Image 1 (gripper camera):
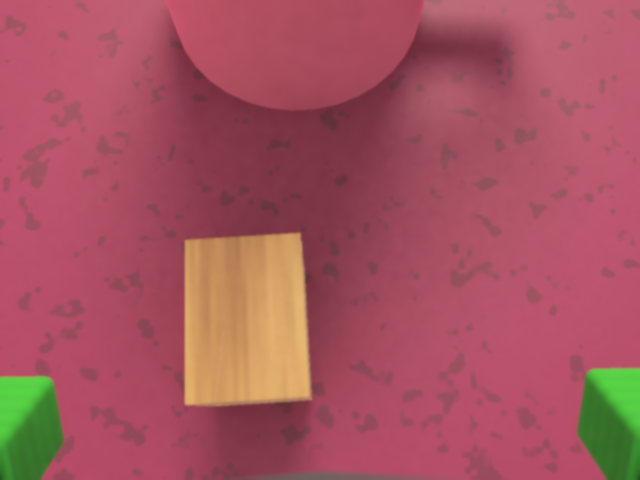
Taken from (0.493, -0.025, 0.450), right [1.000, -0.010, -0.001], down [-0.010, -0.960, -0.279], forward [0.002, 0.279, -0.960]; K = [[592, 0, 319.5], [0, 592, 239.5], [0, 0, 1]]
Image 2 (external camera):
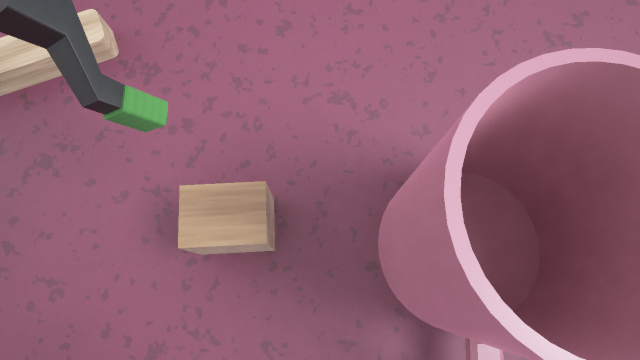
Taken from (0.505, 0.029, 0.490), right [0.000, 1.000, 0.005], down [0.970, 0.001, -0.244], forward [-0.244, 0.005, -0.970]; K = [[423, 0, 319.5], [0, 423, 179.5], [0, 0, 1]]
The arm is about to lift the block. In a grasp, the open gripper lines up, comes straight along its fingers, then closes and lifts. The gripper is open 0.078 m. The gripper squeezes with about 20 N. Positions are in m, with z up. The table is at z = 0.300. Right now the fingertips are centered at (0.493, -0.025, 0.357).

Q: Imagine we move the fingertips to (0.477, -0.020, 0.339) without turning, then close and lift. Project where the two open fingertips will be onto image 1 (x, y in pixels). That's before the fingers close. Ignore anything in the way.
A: (16, 387) and (444, 381)

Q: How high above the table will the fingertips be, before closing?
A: 0.039 m

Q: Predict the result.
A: The fingers miss it, and close on air.
